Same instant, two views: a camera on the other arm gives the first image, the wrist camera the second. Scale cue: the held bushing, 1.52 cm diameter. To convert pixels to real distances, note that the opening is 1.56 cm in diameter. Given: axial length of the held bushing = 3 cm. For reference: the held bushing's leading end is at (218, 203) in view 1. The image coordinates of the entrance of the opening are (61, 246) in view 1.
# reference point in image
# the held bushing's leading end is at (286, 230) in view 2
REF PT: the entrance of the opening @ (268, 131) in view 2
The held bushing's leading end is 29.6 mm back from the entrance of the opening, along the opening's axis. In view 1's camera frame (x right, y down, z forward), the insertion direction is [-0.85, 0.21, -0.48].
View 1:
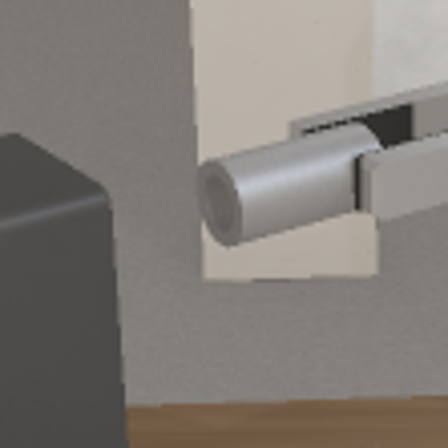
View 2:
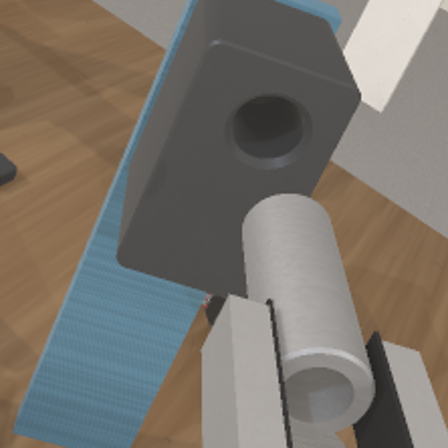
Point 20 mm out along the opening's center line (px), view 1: (169, 217)
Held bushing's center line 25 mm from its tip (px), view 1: (340, 170)
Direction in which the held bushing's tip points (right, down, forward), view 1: [-0.85, 0.21, -0.48]
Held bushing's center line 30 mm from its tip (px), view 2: (316, 395)
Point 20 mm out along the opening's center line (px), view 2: (280, 193)
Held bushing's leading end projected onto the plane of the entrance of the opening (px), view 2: (268, 131)
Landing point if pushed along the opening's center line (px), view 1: (61, 246)
